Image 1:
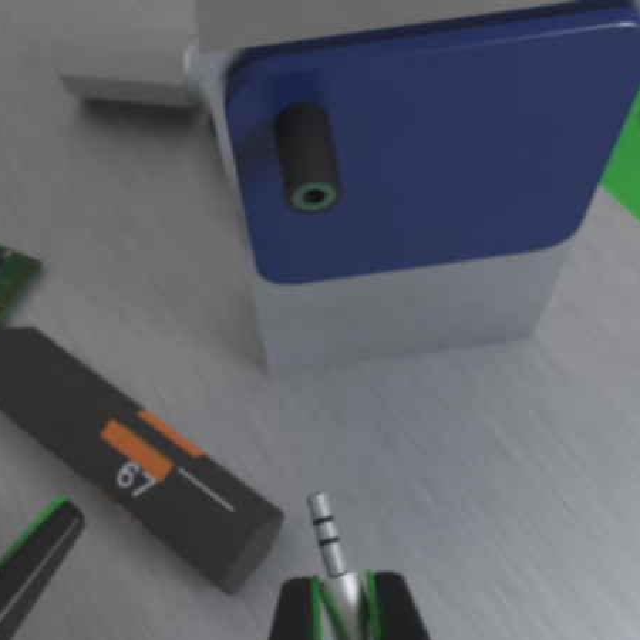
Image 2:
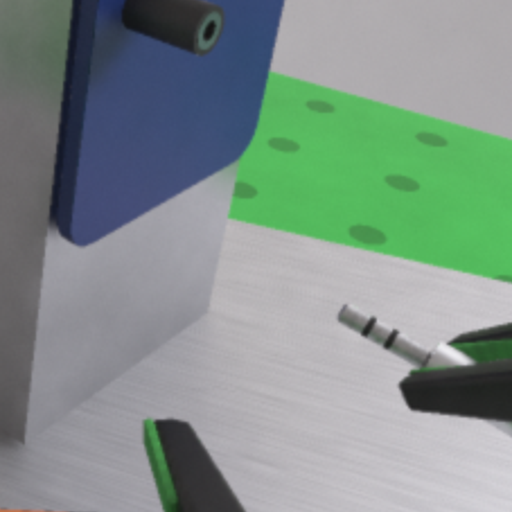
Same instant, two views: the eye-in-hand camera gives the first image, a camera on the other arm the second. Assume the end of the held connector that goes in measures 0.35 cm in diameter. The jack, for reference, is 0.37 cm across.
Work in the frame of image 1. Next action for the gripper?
Tilt the held connector's rear end 7° left and 9° closer to the camera, pivoting on its tip. Move the held connector 6.8 mm right and 34.7 mm closer to the camera. Then push it straight in.
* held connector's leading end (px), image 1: (315, 493)
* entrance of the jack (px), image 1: (313, 196)
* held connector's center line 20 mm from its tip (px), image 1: (348, 614)
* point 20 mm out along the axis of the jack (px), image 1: (332, 310)
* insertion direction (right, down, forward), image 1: [-0.12, -0.87, 0.47]
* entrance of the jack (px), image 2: (209, 31)
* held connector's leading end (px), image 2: (340, 310)
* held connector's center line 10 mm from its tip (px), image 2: (402, 346)
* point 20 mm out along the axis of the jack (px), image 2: (319, 69)
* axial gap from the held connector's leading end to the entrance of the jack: 35.2 mm
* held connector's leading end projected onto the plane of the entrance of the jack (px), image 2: (158, 217)
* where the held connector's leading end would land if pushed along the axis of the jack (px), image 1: (290, 313)
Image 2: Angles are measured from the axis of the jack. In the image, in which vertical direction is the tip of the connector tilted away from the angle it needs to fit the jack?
Up
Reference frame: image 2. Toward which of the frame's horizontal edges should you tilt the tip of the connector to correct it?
Toward the bottom edge
